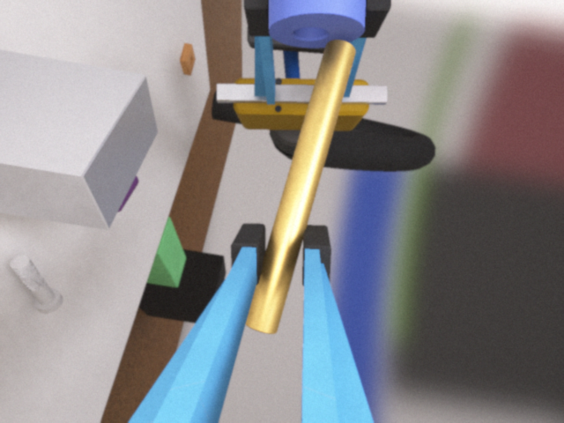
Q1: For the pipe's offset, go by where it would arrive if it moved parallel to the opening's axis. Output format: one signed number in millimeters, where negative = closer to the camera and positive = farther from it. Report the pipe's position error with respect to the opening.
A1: 6.4
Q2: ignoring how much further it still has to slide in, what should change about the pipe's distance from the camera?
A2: make it closer
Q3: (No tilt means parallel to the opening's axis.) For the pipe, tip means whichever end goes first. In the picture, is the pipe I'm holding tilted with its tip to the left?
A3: No
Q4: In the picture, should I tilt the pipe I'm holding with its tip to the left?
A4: Yes
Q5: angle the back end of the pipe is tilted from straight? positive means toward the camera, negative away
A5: +16°
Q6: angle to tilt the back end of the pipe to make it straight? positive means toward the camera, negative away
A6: -16°
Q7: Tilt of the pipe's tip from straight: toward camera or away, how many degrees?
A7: Away, 16°
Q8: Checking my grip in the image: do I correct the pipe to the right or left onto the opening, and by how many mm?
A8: Left, 12.3 mm
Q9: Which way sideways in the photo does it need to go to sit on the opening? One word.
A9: left
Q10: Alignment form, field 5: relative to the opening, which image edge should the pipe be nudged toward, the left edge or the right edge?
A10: Left edge
